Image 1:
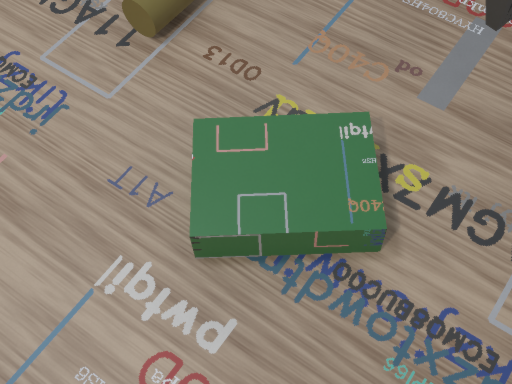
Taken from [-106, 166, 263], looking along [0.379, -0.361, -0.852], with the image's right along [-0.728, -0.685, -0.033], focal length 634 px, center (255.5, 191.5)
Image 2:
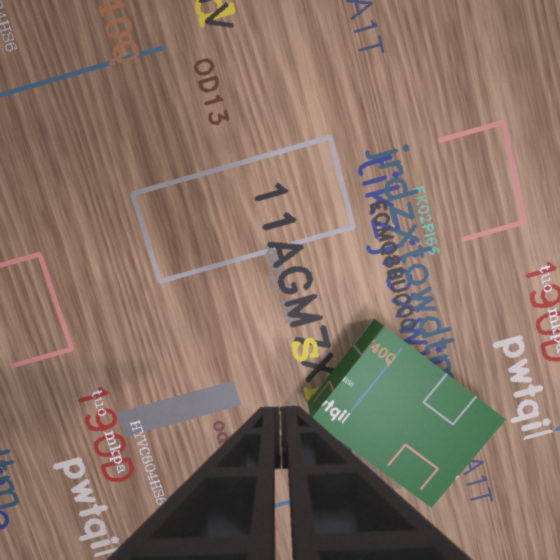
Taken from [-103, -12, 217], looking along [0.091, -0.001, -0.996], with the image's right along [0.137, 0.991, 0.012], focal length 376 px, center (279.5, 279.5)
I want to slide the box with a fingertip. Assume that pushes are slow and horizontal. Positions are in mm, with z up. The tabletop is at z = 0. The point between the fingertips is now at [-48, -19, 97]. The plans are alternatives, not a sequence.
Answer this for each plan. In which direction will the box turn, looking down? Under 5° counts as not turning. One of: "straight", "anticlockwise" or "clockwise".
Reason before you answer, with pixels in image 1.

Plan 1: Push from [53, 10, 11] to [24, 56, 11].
Center of mass: [284, 183]
Path: [253, 82] to [233, 167]
Looking along the push, its line passes 26 mm right of the center of mass.
Pushing on the right turns it counterclockwise.
Answer: anticlockwise

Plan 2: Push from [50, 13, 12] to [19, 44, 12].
Center of mass: [284, 183]
Path: [254, 86] to [256, 155]
Looking along the push, its line passes 13 mm right of the center of mass.
Pushing on the right turns it counterclockwise.
Answer: anticlockwise

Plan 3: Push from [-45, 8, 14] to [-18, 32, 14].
Center of mass: [284, 183]
Path: [412, 182] to [333, 181]
The line of the push goes through the center of mass.
That leaves almost no lever to turn it.
Answer: straight
